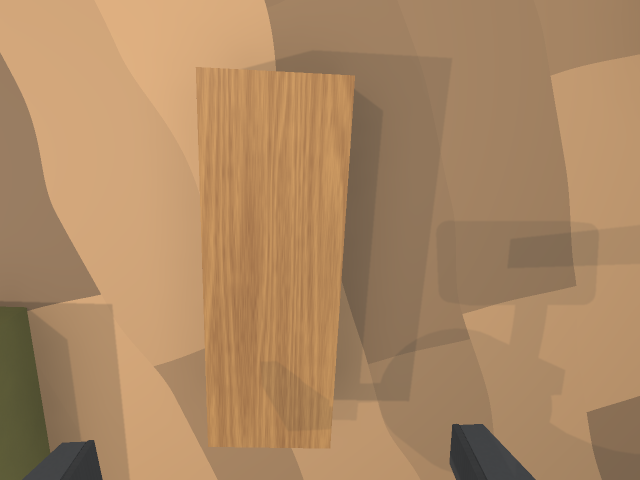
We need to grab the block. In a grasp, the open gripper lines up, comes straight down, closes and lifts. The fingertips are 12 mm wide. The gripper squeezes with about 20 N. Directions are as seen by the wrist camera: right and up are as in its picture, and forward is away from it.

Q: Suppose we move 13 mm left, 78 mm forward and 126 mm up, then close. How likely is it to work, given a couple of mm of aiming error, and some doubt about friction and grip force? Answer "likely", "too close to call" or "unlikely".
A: too close to call
